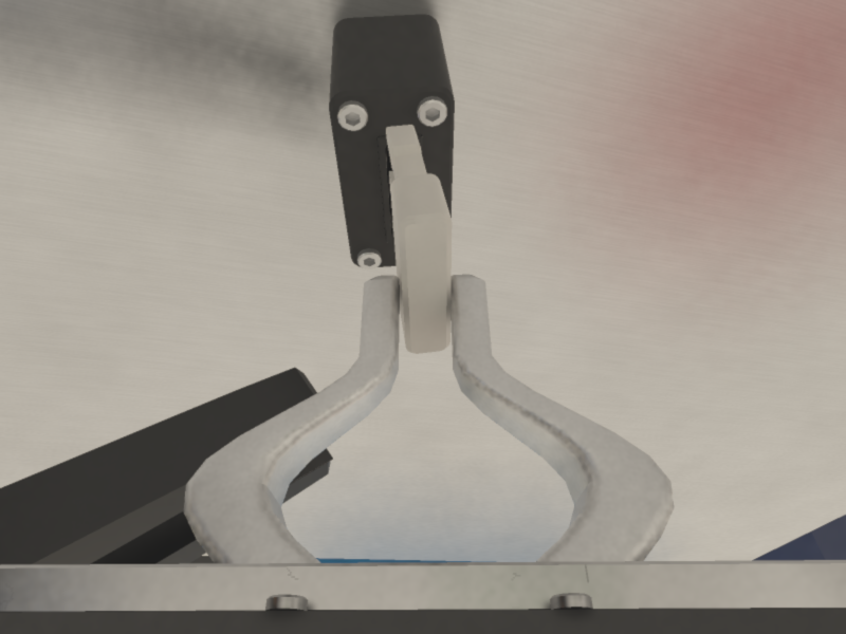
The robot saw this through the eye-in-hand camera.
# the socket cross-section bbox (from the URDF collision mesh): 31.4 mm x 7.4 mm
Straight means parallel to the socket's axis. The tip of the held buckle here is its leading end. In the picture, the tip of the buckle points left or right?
left
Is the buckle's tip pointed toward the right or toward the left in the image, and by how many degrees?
Toward the left, 4°
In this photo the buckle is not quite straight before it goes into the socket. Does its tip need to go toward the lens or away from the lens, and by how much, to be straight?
Toward the lens, 5°
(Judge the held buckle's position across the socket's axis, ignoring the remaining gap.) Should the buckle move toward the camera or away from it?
away
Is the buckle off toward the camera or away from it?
toward
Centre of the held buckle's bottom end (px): [402, 180]
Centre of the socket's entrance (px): [402, 194]
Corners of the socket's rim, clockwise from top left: [385, 144], [415, 142], [417, 237], [391, 239]
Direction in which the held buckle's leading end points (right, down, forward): [-0.13, -0.69, 0.72]
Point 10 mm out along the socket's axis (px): [404, 219]
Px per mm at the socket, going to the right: 3.8
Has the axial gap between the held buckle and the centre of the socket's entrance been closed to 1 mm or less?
No
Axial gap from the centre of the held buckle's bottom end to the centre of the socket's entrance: 0.0131 m
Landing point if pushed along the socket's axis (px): [399, 147]
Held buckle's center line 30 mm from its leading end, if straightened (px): [410, 273]
